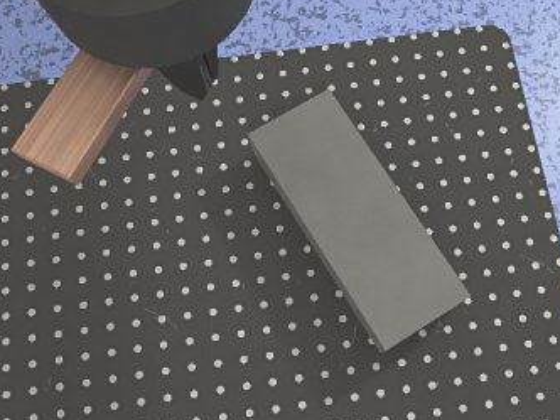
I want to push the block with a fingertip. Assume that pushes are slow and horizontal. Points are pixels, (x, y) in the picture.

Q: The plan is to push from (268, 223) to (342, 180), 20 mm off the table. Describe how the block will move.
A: It slides, and turns clockwise by about 30° (seen from above).
